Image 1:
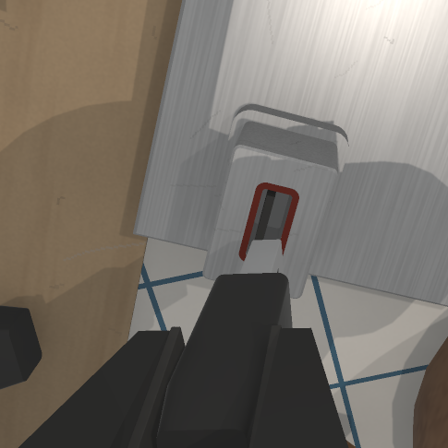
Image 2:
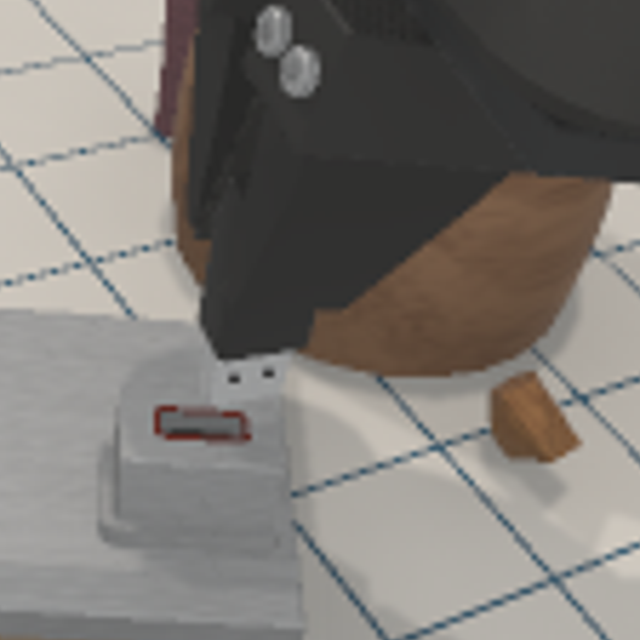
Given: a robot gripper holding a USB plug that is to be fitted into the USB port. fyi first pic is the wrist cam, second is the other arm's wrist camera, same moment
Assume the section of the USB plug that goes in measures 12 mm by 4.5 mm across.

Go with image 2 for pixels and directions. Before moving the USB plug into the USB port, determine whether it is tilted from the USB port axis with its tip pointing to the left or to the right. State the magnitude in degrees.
1° left

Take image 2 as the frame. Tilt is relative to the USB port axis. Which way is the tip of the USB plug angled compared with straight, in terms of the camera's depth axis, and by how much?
Away from the camera, 3°

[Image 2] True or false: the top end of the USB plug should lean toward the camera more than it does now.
False

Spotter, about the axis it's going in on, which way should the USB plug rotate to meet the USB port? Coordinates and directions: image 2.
Clockwise

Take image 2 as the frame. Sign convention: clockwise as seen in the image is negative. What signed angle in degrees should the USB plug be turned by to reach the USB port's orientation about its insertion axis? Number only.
-19

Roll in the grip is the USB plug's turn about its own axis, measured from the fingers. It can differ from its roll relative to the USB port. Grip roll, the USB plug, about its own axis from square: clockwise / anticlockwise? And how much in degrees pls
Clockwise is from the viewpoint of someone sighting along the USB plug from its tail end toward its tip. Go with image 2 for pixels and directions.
0°

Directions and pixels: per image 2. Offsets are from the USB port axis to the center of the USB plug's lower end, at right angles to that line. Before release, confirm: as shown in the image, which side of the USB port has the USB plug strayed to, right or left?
Right

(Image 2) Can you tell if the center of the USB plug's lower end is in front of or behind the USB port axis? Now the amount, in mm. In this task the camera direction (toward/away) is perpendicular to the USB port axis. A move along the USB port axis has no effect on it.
3 mm behind
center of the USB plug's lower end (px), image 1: (269, 274)
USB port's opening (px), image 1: (268, 226)
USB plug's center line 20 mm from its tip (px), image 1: (245, 356)
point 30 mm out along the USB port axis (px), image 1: (243, 343)
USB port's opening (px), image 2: (201, 425)
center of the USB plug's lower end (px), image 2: (240, 391)
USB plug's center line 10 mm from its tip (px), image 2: (250, 343)
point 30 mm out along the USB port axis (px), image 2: (229, 268)
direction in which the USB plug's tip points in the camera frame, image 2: [-0.09, 0.67, 0.74]
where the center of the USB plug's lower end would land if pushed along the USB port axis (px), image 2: (234, 418)
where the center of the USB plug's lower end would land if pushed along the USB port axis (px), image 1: (273, 256)

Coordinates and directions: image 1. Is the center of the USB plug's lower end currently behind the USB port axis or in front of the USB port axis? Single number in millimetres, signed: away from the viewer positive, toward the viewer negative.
5

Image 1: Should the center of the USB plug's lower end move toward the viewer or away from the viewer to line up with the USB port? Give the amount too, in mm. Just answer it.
5 mm toward
